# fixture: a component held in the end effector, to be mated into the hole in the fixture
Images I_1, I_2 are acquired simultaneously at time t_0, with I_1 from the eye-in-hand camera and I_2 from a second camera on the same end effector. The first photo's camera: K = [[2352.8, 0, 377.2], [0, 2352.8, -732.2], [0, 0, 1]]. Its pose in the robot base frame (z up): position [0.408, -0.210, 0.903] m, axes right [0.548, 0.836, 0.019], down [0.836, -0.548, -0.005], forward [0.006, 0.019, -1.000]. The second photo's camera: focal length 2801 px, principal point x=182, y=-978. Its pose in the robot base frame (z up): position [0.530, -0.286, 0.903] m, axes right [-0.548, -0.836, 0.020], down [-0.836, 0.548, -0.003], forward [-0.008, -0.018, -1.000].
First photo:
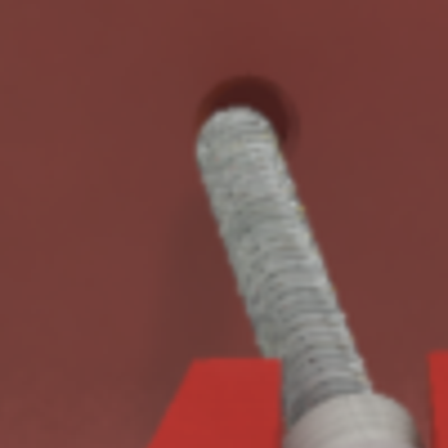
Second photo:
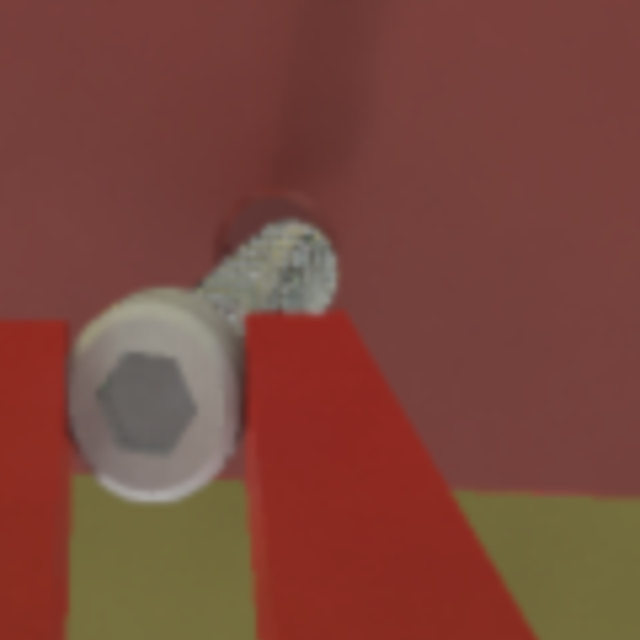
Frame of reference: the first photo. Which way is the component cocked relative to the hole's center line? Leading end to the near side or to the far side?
near side

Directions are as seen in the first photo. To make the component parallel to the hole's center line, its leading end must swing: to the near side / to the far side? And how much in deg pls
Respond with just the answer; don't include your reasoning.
13° to the far side

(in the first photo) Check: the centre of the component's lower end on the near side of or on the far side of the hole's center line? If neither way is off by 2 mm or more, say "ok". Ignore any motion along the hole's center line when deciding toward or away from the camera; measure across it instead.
ok

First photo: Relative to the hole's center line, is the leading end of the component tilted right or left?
left
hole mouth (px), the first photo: x=247, y=128
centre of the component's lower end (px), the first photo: x=233, y=142
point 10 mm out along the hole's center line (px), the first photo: x=242, y=177
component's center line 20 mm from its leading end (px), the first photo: x=295, y=315
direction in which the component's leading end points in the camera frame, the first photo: [-0.27, -0.24, 0.93]
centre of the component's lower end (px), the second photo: x=293, y=270
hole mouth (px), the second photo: x=275, y=251
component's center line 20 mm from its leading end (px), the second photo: x=224, y=332
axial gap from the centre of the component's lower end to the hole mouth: 3 mm
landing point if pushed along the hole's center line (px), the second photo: x=290, y=250
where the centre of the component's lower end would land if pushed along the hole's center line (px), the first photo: x=234, y=128

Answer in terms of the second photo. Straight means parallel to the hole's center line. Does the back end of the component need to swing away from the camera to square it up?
Yes

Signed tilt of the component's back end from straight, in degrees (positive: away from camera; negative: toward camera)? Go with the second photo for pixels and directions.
-16°
